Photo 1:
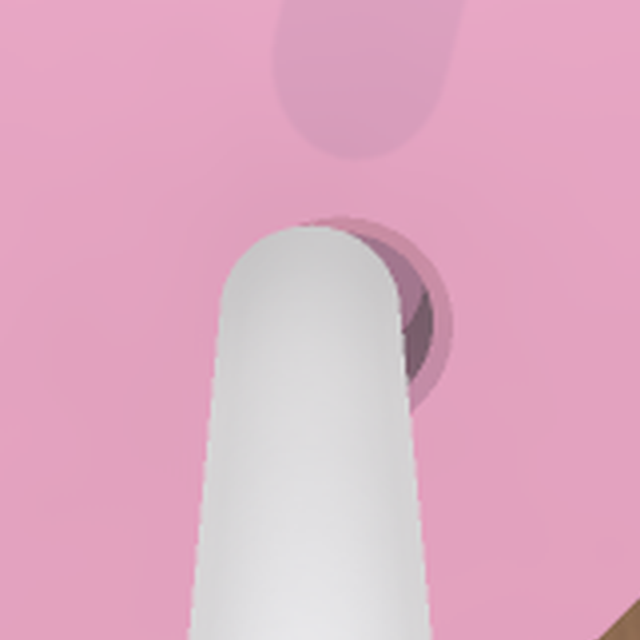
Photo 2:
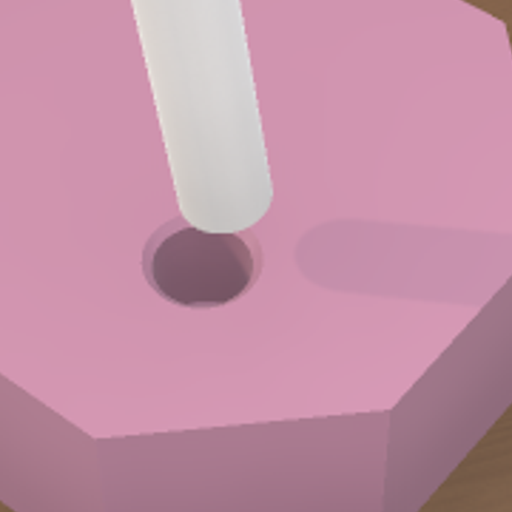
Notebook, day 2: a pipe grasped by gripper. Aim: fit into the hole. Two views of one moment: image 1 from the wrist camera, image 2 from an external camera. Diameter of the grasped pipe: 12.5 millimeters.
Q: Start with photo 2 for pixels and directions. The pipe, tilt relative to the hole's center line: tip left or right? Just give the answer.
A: Right
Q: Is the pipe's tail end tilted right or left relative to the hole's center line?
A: Left
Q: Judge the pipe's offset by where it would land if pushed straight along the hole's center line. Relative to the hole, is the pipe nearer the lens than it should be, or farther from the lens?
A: Farther
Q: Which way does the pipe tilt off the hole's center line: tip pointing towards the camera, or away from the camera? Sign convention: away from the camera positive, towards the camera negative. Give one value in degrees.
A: 1
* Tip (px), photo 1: [310, 312]
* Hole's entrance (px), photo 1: [340, 328]
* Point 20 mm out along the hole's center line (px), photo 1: [342, 395]
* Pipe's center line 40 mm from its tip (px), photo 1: [310, 543]
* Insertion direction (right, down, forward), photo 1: [0.00, -0.29, 0.96]
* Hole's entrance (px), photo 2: [202, 259]
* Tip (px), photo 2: [225, 196]
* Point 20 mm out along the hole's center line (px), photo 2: [198, 164]
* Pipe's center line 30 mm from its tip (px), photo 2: [194, 43]
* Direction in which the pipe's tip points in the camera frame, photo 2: [0.18, 0.57, 0.80]
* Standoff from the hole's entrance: 10 mm
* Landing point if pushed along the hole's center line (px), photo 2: [226, 244]
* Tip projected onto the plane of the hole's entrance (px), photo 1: [310, 281]
